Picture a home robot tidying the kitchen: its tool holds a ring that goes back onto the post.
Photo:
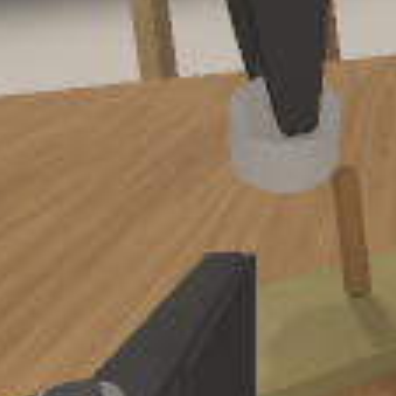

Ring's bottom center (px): (285,155)
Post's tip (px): (344,166)
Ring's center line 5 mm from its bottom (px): (285,139)
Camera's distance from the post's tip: 20.0 cm
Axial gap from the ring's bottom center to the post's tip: 6 mm
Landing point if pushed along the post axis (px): (288,181)
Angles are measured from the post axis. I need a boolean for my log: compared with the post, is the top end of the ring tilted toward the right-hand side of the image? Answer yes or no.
yes
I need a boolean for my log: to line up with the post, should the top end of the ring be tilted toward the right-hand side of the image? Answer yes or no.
no
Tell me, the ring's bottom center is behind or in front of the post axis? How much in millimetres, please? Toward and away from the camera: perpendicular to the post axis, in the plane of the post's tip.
Unclear from this view: probably between 13 mm in front and 2 mm behind. I'd look again from closer, or from another side.
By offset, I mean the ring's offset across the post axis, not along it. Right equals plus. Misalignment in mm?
-14 mm
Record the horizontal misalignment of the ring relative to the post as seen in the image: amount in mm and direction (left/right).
14 mm left
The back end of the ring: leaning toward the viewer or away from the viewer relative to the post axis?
Toward
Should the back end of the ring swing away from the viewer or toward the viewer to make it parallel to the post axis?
Away
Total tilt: 29°
